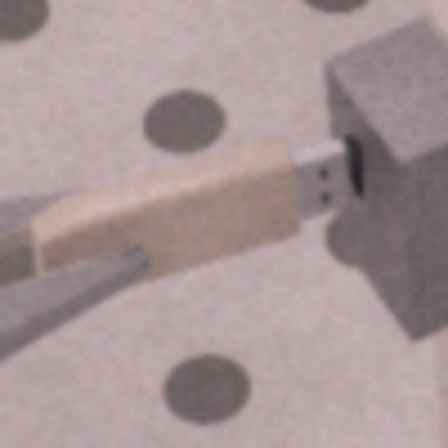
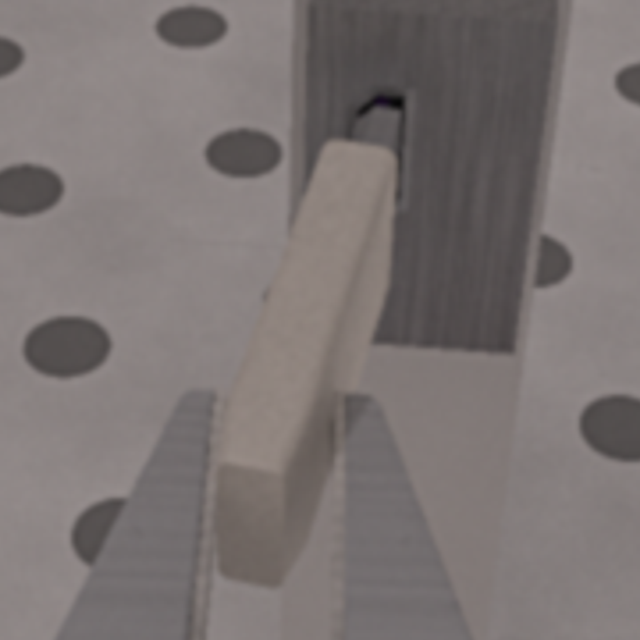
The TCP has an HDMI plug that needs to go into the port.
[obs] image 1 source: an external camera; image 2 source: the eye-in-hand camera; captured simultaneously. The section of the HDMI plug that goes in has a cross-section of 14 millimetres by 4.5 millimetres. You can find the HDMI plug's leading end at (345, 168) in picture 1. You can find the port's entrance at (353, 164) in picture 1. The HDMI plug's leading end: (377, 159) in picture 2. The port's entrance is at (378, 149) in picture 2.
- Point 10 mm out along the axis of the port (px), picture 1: (298, 189)
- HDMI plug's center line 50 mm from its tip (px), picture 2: (251, 522)
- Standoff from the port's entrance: 2 mm
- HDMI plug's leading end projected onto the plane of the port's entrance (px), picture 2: (378, 150)
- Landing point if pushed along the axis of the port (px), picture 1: (353, 164)
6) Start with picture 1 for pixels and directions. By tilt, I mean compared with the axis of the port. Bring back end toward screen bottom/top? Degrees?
Toward screen bottom, 7°
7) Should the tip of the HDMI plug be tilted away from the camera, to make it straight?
Yes
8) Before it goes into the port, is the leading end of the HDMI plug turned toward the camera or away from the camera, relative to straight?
toward
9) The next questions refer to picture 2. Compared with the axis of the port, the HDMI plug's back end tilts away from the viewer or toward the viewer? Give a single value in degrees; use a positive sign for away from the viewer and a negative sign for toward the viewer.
0
